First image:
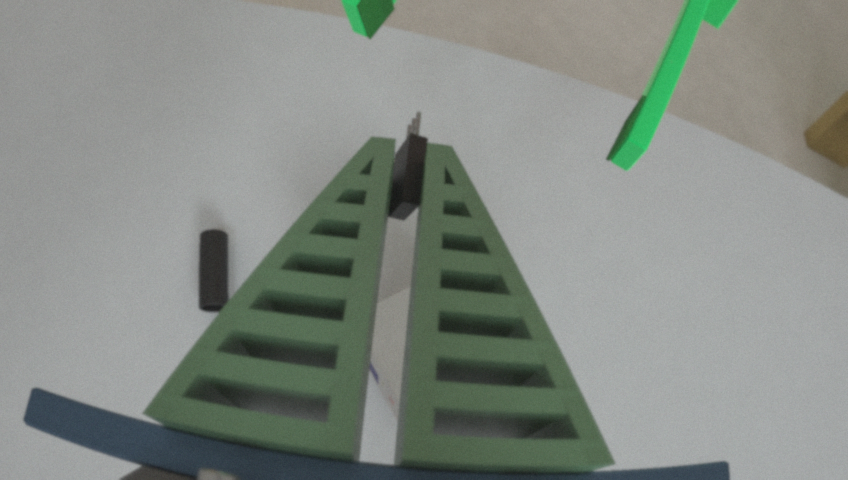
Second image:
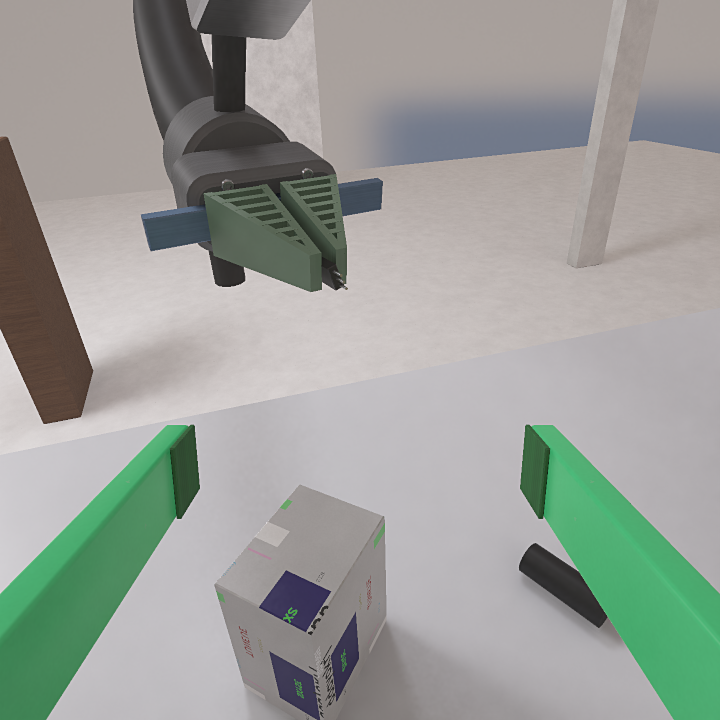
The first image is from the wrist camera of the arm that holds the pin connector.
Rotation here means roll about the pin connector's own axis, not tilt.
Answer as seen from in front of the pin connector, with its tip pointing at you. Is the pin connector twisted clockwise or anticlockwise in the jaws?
Anticlockwise

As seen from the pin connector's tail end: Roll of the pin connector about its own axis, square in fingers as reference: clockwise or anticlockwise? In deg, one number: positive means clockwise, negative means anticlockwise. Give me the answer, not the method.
+17

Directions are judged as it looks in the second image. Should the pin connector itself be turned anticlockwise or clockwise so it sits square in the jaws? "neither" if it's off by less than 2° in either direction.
Clockwise
